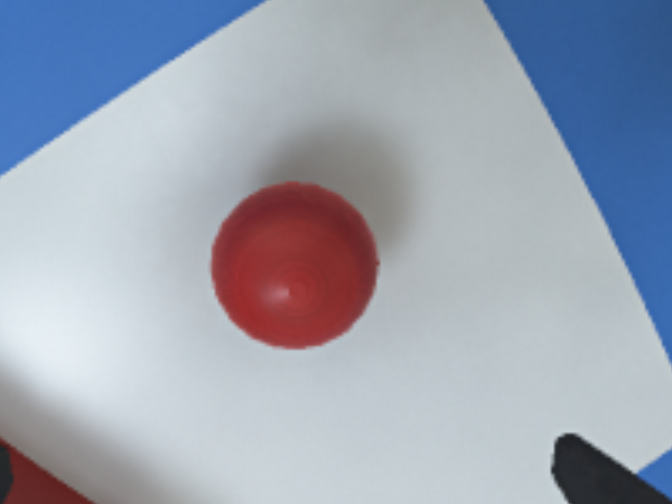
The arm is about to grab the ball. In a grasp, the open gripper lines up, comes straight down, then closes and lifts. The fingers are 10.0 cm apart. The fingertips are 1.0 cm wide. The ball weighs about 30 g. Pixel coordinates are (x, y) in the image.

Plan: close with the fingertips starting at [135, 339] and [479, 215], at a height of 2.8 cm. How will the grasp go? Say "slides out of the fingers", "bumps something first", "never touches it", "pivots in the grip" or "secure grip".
secure grip
